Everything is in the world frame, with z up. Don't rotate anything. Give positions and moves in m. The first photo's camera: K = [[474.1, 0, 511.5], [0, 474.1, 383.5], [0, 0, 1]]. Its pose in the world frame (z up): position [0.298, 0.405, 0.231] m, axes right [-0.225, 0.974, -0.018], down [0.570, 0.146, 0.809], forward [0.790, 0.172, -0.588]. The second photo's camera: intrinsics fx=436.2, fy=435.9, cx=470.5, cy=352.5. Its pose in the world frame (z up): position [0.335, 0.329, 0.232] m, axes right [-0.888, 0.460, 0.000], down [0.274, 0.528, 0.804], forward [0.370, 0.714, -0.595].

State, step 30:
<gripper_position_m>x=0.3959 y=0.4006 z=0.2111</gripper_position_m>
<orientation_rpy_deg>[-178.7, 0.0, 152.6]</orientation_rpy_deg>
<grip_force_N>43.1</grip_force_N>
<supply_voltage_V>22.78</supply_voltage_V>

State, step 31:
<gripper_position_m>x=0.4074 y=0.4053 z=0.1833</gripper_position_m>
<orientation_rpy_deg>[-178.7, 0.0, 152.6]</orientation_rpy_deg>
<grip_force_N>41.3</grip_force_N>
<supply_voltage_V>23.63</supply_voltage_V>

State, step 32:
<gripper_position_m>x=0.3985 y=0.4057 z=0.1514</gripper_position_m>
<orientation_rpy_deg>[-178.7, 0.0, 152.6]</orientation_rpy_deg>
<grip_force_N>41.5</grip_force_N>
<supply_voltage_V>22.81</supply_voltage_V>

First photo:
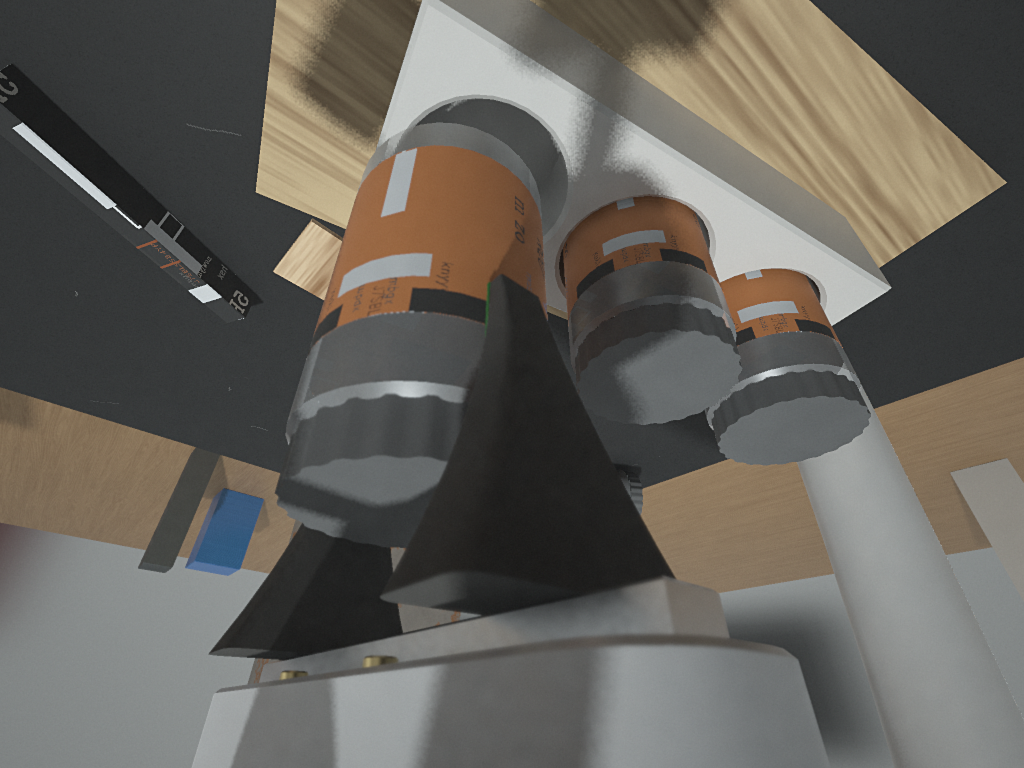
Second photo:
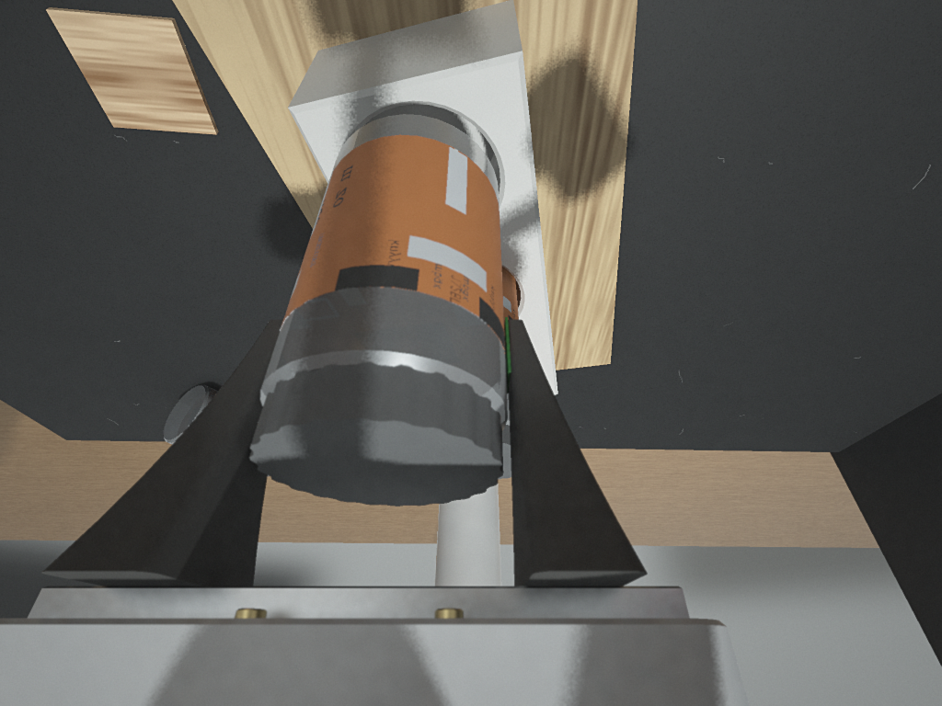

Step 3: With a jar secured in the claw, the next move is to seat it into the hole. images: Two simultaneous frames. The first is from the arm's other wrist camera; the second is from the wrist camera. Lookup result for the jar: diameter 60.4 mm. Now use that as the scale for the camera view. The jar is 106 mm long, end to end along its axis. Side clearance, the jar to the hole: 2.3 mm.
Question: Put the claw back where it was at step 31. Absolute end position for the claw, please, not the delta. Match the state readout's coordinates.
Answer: x=0.4074 y=0.4053 z=0.1833

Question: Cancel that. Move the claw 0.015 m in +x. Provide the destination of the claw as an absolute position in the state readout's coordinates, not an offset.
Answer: x=0.4135 y=0.4057 z=0.1514
